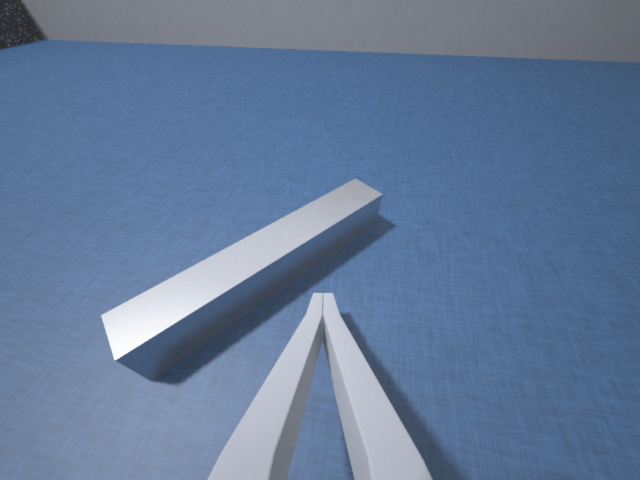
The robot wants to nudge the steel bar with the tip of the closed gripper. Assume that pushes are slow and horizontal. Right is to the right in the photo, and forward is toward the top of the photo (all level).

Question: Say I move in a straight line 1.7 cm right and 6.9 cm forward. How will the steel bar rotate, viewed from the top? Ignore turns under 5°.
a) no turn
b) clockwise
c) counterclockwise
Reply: c

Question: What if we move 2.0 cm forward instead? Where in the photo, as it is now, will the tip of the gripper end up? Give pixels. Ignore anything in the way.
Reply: (322, 271)
